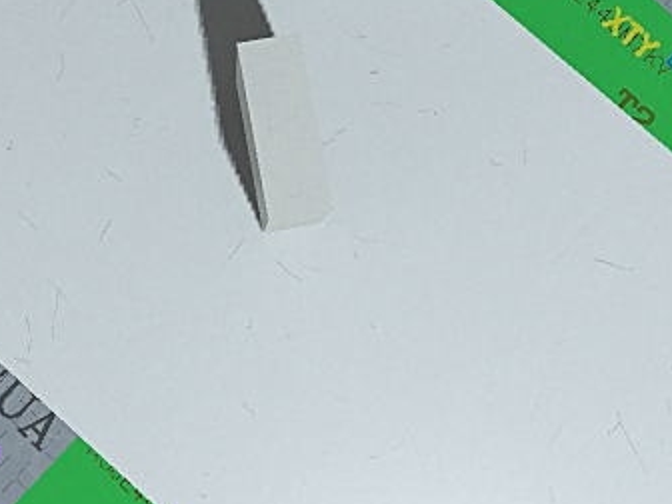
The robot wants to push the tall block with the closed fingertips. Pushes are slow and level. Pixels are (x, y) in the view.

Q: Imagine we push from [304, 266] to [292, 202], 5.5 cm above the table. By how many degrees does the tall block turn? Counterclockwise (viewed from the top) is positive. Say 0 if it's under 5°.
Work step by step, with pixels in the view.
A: In the view, it goes mostly up.
The center of mass is at [280, 139].
The push's line passes through the center of mass.
Pushing up, through the center of mass, slides it with almost no turn.
Answer: 0
